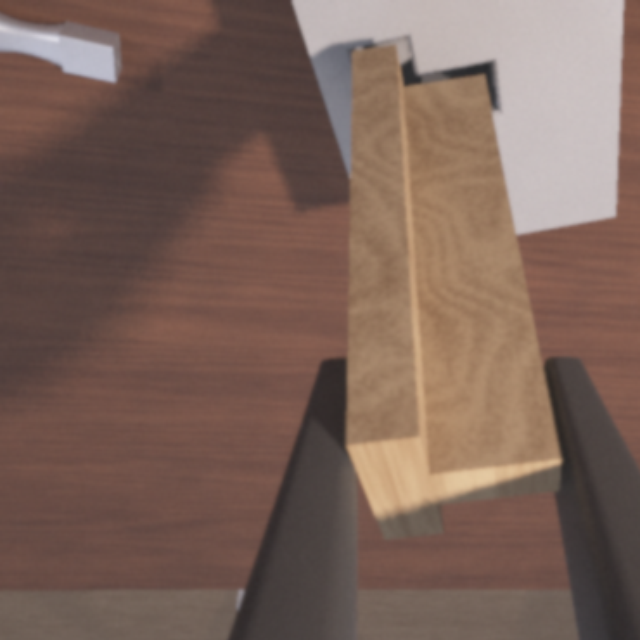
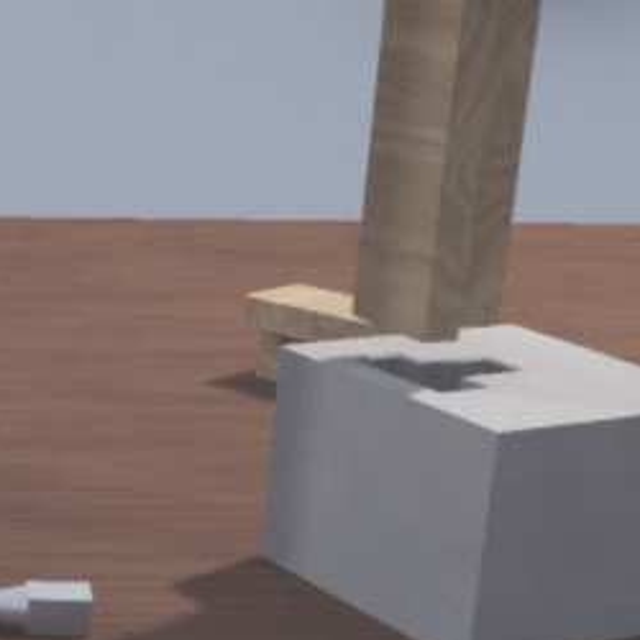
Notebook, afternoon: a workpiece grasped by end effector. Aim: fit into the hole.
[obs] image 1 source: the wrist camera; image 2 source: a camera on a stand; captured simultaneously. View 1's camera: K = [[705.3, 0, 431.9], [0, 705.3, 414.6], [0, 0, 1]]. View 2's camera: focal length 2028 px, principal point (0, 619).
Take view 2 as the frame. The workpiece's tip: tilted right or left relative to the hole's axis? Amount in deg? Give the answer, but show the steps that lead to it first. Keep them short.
Tip at (436, 325)
50 mm back along its center line: (457, 153)
If it were straight, that would be at (457, 153)
The difference has a component of 0.0 px left
At about 3.57 px/mm, that's 0.0 / 3.57 = 0.0 mm
Its rear end leans asin(0.0 / 50) = 0° that way
So: 0 deg

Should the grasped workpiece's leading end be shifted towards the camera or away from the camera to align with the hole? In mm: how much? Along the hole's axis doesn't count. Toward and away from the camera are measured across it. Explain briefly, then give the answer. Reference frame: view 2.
View 2: tip at (436, 325), hole at (450, 368)
View 1: tip at (425, 102), hole at (431, 101)
Let g be the gap along the axis, d the offset away from view 2's camera, and s the offset to the right in view 2
s ≈ -5.3 mm
In view 2 it looks 12.2 mm out along the axis: 0.97 g + 0.23 d = 12.2
In view 1 it looks 0.1 mm out along the axis: 0.5 g - 0.7 d + 0.51 s = 0.1
Solving: g = 11.6 mm, d = 4.3 mm
So: towards, 4.3 mm

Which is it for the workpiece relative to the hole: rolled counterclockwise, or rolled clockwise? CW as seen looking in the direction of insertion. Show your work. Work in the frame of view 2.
Across its tip, its midline runs from (385, 329) to (486, 322)
Matched to the hole, that would run from (388, 330) to (484, 321)
So it's rolled about 3° clockwise
So: clockwise
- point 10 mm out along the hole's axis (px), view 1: (433, 119)
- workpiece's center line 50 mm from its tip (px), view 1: (435, 209)
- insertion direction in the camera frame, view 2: [-0.04, 0.93, 0.36]
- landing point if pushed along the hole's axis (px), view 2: (432, 363)
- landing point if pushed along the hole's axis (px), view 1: (423, 81)
